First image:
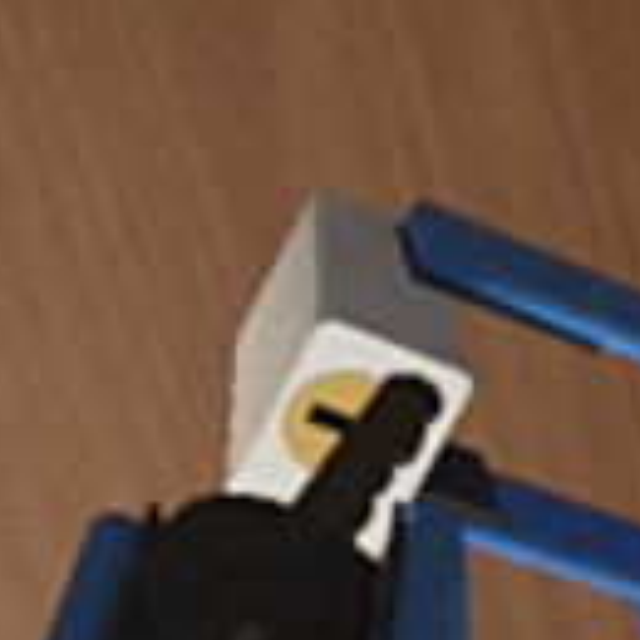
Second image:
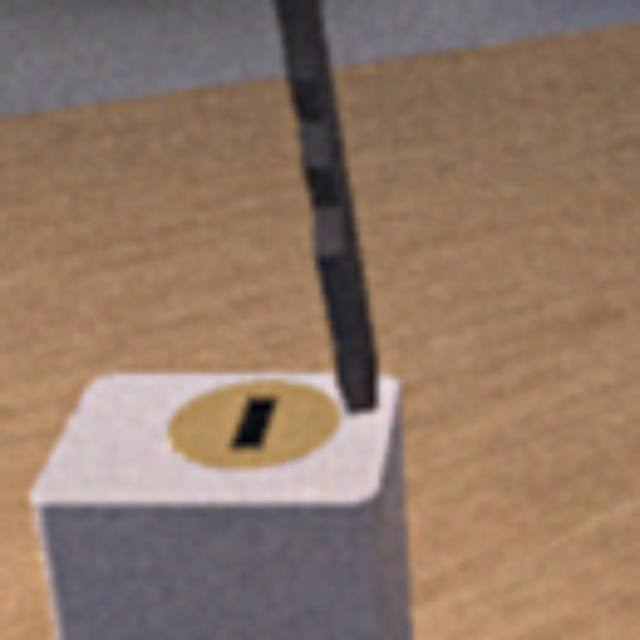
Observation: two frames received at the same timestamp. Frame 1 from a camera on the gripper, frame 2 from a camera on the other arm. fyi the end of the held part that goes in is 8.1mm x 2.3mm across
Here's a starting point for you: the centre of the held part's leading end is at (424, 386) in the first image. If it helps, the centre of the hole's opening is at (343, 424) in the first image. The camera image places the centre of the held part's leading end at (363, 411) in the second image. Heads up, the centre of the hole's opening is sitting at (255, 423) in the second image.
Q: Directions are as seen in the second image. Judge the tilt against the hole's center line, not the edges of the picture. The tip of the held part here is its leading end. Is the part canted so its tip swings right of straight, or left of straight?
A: Right

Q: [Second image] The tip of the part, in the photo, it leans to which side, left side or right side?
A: right

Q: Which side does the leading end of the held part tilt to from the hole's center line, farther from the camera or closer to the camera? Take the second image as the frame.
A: closer

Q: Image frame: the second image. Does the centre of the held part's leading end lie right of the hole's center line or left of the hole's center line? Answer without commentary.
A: right

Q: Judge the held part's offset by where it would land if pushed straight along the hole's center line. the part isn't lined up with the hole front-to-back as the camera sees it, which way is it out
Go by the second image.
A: forward, toward the camera

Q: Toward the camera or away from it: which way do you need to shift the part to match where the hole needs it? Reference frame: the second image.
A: Away

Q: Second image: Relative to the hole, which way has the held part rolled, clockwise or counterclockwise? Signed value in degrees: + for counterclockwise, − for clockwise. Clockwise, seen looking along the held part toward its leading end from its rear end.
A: 0
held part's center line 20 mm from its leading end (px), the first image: (365, 471)
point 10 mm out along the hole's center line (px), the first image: (345, 468)
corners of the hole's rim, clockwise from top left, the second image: (248, 396), (280, 396), (262, 451), (227, 451)
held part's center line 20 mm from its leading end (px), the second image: (322, 162)
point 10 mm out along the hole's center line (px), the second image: (244, 316)
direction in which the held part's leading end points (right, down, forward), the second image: [0.14, 0.98, 0.12]
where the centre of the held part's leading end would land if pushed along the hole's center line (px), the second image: (366, 456)
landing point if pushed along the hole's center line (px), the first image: (421, 369)

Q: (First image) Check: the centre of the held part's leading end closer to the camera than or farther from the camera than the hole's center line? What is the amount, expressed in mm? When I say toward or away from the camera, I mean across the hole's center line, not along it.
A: 5.6 mm closer

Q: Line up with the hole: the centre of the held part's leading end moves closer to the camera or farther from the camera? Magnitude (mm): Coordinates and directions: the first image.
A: 5.6 mm farther
